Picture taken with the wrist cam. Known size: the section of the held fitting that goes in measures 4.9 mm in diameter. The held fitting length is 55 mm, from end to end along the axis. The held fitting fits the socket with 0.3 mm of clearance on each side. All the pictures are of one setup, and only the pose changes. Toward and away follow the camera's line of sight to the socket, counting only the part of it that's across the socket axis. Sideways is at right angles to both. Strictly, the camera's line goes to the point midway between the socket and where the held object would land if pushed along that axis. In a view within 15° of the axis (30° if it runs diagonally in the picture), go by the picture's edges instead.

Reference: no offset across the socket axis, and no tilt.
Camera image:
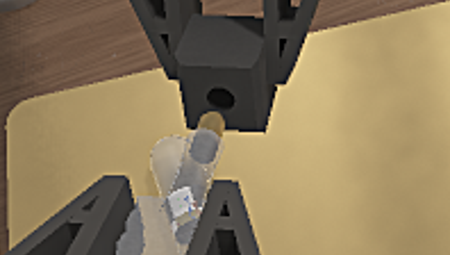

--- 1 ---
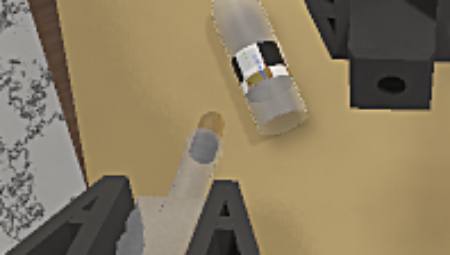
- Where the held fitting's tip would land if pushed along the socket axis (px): (220, 84)

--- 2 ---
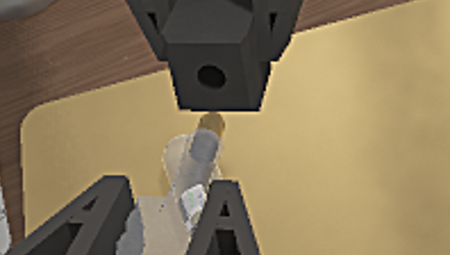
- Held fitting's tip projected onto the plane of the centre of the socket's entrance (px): (219, 103)

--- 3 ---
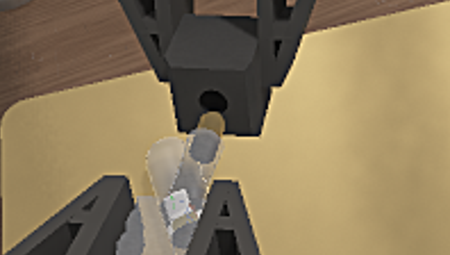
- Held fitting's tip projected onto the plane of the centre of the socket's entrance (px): (214, 116)

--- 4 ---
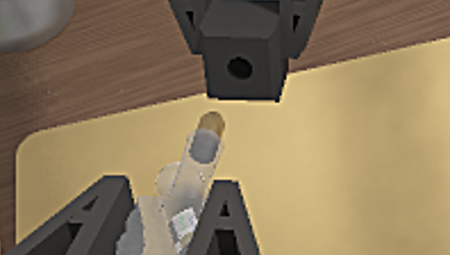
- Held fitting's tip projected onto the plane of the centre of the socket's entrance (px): (238, 56)

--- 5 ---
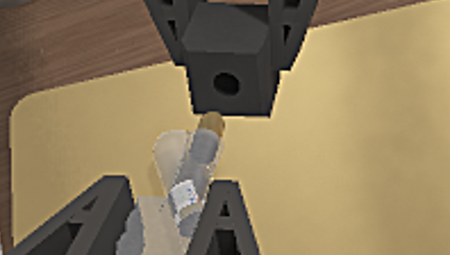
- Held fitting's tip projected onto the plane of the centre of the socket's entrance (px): (226, 84)
